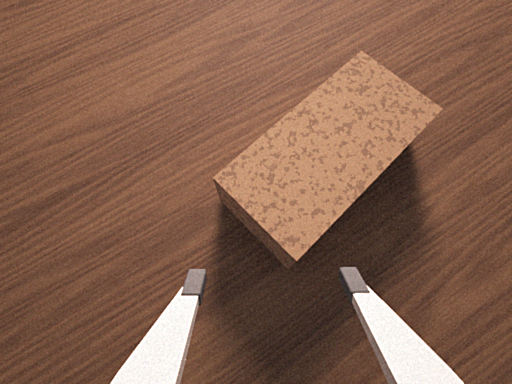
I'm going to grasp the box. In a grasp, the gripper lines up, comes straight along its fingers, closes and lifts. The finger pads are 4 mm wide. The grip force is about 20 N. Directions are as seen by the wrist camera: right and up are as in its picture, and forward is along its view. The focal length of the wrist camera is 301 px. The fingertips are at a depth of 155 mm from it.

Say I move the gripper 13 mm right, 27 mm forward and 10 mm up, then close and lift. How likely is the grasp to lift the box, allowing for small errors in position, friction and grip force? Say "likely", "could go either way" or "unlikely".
unlikely
